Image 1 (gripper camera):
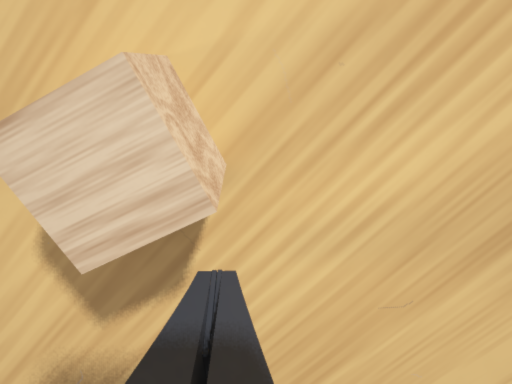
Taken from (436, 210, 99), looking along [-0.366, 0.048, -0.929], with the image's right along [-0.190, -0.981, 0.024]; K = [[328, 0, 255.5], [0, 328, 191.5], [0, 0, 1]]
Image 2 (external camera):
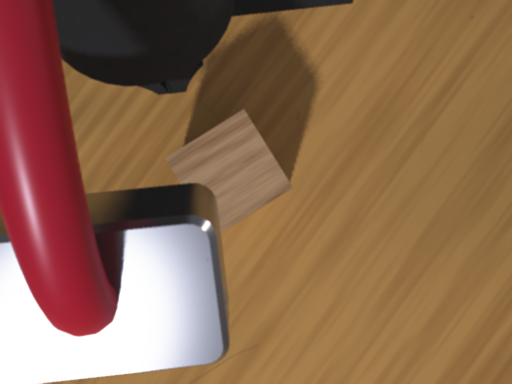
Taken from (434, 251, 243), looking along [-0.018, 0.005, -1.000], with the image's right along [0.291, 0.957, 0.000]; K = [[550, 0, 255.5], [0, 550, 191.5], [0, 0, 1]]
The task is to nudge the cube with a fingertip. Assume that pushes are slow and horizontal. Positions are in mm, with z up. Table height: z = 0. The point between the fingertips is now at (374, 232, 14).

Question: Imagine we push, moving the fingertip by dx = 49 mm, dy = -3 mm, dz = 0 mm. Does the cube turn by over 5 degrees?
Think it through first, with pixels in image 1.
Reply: The push goes from (218, 283) to (185, 129).
In image 1, it goes mostly up.
The center of mass is at (128, 154). Projected to the push's height, it's at (132, 151).
The push's line passes right of the center of mass.
Pushing up, right of the center of mass, turns it counterclockwise.
Answer: Yes.
